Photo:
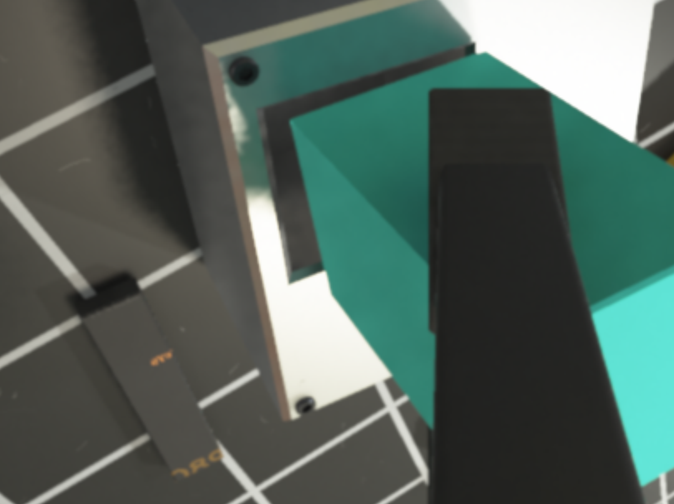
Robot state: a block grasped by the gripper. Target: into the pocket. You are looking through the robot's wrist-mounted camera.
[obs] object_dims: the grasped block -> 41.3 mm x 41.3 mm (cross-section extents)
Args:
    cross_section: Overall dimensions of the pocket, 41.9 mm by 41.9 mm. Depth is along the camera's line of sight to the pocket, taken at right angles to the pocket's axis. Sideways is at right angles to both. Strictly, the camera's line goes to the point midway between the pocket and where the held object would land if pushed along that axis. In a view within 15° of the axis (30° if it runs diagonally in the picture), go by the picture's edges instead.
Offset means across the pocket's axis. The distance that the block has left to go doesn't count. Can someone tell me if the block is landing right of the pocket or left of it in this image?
It's landing right of it.

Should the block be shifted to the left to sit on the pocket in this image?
Yes

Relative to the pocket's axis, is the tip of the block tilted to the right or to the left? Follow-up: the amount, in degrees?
Left, 4.5 deg

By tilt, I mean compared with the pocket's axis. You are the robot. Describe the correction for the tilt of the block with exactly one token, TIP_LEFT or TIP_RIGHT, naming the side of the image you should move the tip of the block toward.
TIP_RIGHT

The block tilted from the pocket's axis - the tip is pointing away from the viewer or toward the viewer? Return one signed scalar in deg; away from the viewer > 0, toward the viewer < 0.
+6.7

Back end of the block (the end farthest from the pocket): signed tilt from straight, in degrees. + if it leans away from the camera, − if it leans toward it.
-6.7°

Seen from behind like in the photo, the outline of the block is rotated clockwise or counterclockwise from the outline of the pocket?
counterclockwise

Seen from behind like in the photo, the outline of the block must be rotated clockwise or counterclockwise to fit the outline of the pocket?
clockwise

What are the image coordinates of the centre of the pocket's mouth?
x=378, y=168

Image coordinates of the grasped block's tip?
x=404, y=174

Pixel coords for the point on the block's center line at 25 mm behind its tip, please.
x=468, y=234

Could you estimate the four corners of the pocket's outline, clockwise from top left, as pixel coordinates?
x=266, y=114, x=469, y=50, x=468, y=211, x=294, y=277

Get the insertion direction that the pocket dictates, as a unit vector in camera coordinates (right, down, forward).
[-0.47, -0.57, 0.67]

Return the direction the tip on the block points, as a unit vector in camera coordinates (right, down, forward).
[-0.48, -0.45, 0.75]

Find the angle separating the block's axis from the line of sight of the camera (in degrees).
39.1 deg

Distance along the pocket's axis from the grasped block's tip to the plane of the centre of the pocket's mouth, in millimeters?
4 mm

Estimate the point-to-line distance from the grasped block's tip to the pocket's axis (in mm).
4 mm
